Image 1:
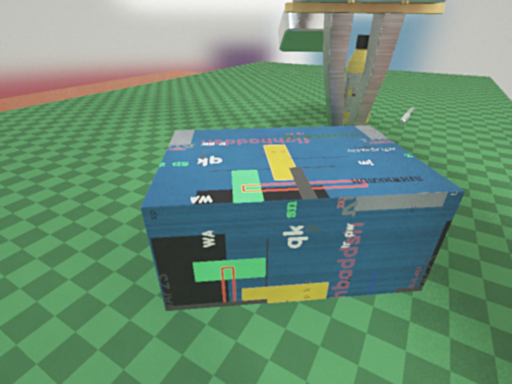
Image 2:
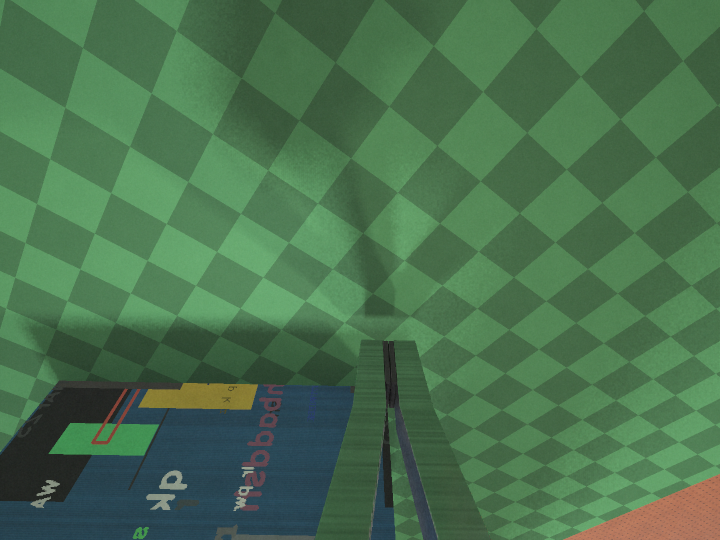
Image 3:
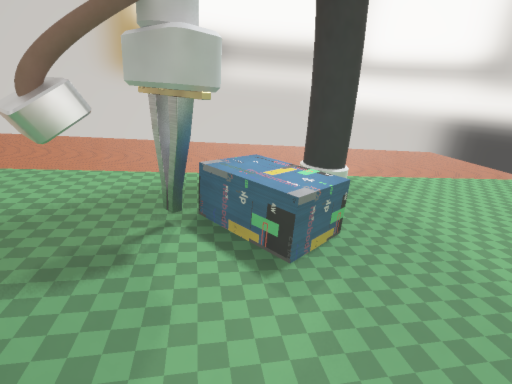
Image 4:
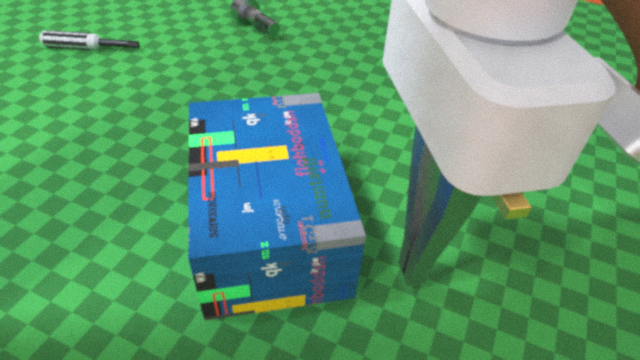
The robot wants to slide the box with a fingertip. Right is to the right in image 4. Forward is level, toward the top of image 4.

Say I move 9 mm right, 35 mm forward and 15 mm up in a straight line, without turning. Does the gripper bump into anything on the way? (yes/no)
no
